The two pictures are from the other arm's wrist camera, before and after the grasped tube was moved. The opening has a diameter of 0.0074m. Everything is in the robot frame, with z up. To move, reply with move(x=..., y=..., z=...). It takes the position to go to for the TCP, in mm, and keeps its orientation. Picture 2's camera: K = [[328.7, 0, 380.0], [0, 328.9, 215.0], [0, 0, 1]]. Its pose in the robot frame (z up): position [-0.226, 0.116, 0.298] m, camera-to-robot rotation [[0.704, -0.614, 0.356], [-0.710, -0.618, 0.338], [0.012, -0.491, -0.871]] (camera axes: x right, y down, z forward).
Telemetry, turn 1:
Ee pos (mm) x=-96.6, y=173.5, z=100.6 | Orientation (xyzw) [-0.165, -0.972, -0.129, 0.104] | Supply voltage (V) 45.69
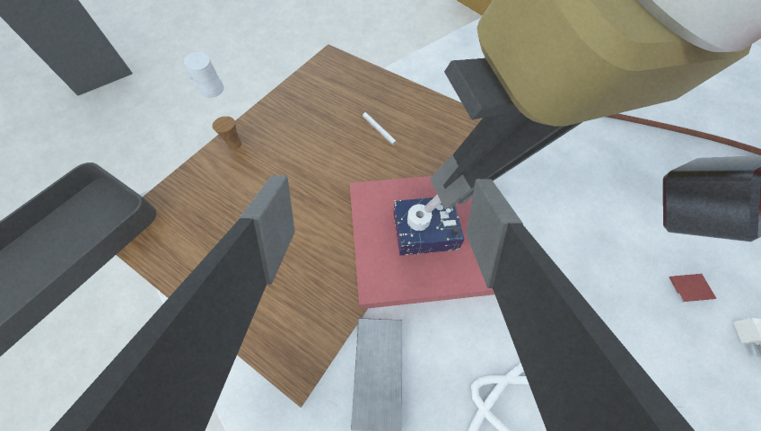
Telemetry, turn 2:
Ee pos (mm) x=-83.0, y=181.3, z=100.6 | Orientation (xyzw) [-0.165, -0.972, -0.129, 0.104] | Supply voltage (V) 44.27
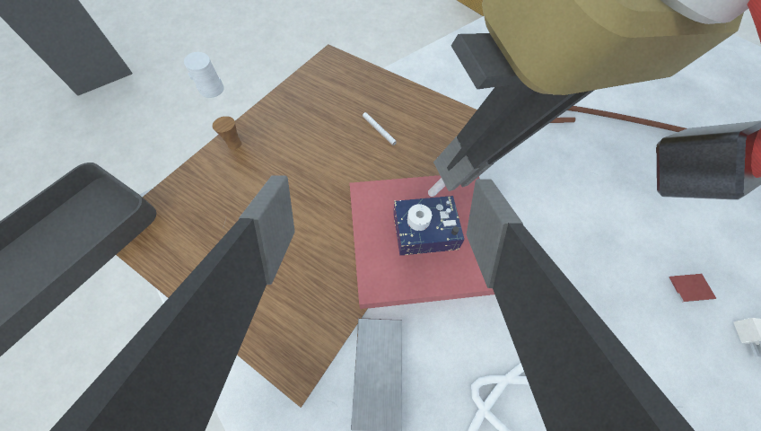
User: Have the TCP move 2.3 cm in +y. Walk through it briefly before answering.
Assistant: Now at x=-83.0, y=181.3, z=100.6
Move by x=0.0, y=23.0, z=0.0
x: -83.0 + 0.0 = -83.0
y: 181.3 + 23.0 = 204.3
z: 100.6 + 0.0 = 100.6
Final answer: move(x=-83.0, y=204.3, z=100.6)
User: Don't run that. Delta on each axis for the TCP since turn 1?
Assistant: x=13.6, y=7.8, z=0.0
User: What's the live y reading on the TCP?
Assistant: 181.3
